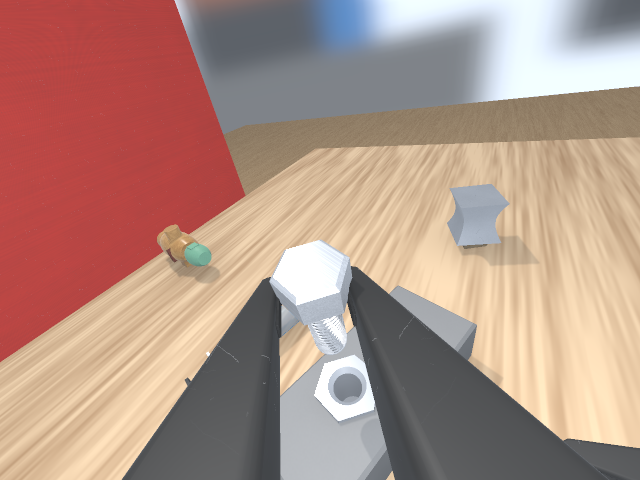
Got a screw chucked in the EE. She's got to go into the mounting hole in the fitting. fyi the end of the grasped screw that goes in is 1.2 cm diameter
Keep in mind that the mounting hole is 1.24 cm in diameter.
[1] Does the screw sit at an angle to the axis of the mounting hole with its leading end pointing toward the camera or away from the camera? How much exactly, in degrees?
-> 11° away

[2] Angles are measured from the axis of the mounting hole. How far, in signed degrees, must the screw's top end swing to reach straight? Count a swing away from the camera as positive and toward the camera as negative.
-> +11°

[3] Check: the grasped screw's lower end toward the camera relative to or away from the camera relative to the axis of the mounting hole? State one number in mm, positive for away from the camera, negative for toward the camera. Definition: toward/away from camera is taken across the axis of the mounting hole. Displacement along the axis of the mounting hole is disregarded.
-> 0.7

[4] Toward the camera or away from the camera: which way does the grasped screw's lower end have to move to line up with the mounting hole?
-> Toward

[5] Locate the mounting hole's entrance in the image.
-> [347, 384]

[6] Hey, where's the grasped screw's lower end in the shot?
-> [331, 339]

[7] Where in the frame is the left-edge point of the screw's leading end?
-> [315, 343]

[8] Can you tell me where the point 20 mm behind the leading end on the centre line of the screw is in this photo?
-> [322, 310]

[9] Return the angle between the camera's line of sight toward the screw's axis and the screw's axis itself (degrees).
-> 26

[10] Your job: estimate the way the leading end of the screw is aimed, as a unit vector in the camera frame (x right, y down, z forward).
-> [0.16, 0.70, 0.70]

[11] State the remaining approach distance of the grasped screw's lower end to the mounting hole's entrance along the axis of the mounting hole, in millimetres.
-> 30.4 mm

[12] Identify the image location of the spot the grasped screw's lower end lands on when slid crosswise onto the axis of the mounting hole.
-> [336, 339]

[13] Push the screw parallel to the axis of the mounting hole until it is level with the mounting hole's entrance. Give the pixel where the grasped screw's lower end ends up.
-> [342, 384]
